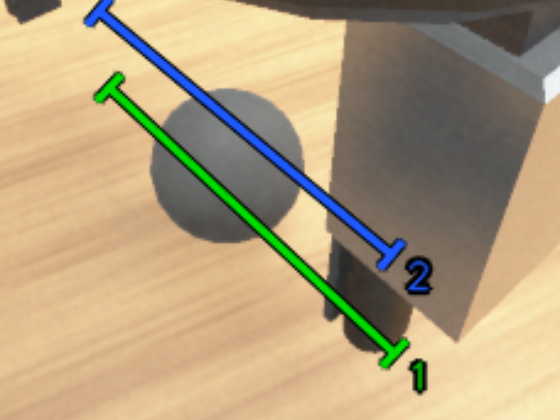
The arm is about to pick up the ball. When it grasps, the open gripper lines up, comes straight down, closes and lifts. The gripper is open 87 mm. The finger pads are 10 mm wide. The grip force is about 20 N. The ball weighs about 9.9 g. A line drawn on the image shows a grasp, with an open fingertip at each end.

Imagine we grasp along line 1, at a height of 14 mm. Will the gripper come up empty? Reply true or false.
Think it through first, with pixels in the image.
Open fingertips: [109, 87] and [394, 353]
Way in: clear.
The fingers overlap it by 17 mm from their tips.
Width at the pads: 31 mm
Once gripped, the pads press on it head-on.
Weight: about 9.9 g
Center of mass: [227, 165], 5 mm horizontally from the middle of where it's gripped
The pads can hold that.
Answer: false
